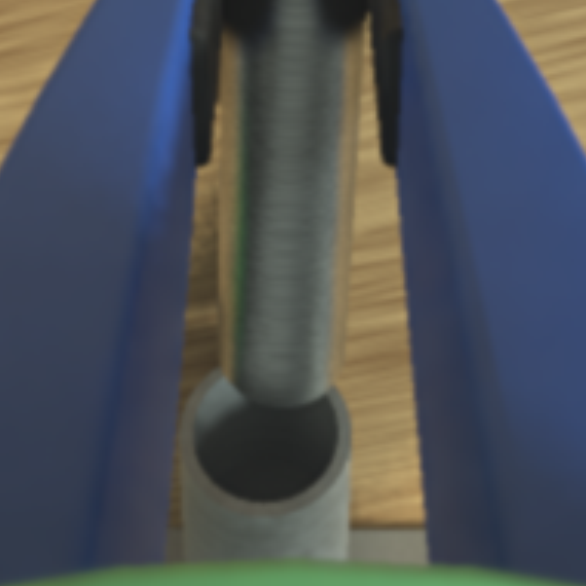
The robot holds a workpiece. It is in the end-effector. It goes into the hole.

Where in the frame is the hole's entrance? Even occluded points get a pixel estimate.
(265, 429)
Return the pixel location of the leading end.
(281, 348)
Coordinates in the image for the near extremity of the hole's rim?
(265, 503)
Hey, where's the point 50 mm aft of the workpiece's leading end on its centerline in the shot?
(292, 60)
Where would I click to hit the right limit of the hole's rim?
(339, 429)
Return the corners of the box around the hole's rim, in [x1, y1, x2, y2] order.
[192, 364, 338, 502]
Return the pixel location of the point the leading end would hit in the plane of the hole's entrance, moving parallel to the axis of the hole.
(281, 385)
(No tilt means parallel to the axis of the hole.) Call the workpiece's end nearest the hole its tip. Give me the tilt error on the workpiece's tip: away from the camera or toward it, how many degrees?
Toward the camera, 2°
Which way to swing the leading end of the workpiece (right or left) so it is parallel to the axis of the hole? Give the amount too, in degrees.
Right, 1°
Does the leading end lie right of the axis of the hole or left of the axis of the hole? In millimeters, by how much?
Right, 2 mm
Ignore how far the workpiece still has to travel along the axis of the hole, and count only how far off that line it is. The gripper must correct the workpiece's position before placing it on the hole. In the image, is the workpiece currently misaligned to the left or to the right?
To the right
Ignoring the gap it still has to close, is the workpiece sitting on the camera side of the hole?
No
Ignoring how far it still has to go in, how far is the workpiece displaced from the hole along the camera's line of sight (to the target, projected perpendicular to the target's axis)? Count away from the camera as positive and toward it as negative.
+7 mm
